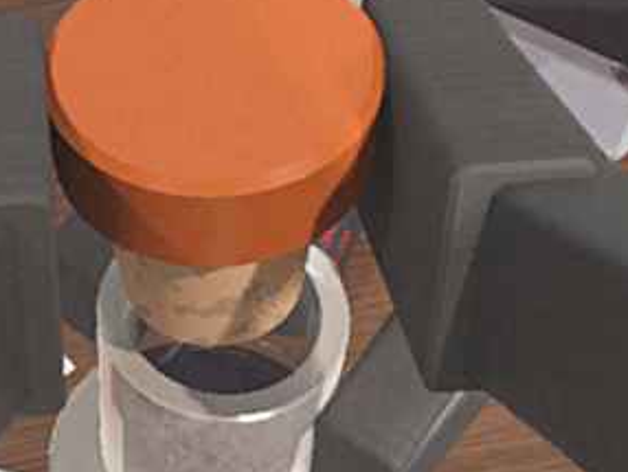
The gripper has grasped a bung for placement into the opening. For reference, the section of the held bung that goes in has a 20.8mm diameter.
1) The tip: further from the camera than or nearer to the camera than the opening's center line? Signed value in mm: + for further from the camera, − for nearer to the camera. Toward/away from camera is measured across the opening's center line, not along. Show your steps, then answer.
Tip at (211, 269), opening at (222, 308)
Gap along the axis ≈ 9.7 mm
Pushed straight in, it lands at (206, 319)
Its miss has a component of 12.6 px nearer to the camera
Scale that way ≈ 7.7 px/mm
Offset = 12.6 / 7.7 = 1.6 mm
Final answer: -1.6
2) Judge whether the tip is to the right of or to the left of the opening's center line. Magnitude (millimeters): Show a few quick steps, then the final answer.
Tip at (211, 269), opening at (222, 308)
Gap along the axis ≈ 9.7 mm
Pushed straight in, it lands at (206, 319)
Its miss has a component of 14.2 px to the left
Scale that way ≈ 9.27 px/mm
Offset = 14.2 / 9.27 = 1.5 mm
Final answer: 1.5 mm left
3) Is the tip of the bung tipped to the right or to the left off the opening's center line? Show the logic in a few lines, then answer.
Tip at (211, 269)
30 mm back along its center line: (209, 68)
If it were straight, that would be at (228, 72)
The difference has a component of 19.1 px to the left
At about 11.78 px/mm, that's 19.1 / 11.78 = 1.6 mm
Its back end leans asin(1.6 / 30) = 3° that way, so its tip points to the right
Final answer: right
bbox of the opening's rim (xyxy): [124, 229, 321, 394]
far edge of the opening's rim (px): (229, 230)
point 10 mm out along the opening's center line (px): (227, 256)
